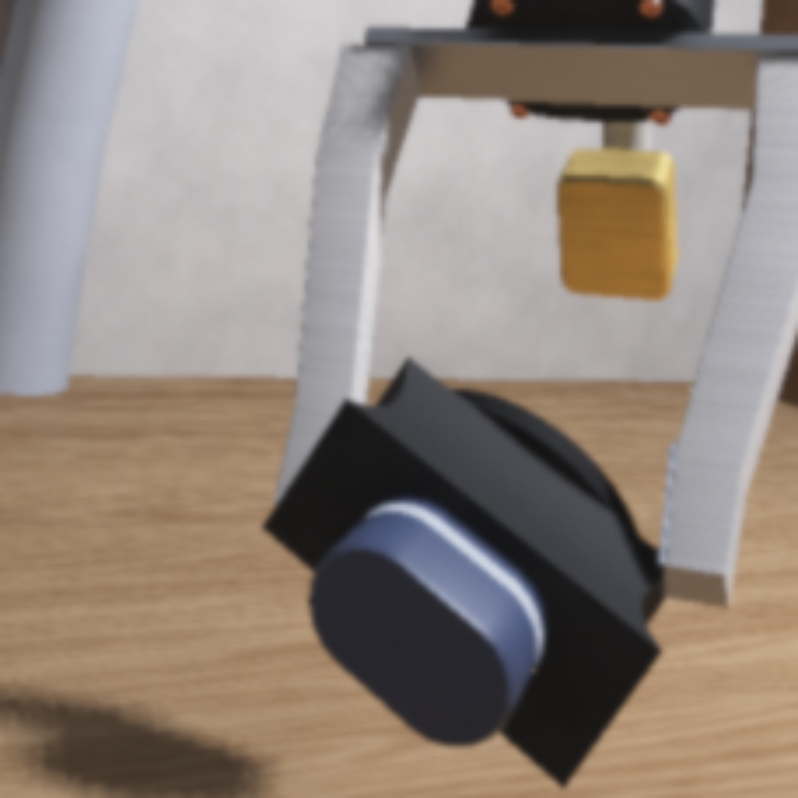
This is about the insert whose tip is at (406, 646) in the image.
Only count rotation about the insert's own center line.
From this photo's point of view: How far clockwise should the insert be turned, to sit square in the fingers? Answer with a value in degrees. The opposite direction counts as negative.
-32
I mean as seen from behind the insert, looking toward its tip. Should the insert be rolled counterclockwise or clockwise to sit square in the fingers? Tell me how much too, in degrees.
Clockwise, 32°
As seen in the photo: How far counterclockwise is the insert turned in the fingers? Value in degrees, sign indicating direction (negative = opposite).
-32
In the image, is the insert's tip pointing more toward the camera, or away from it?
Toward
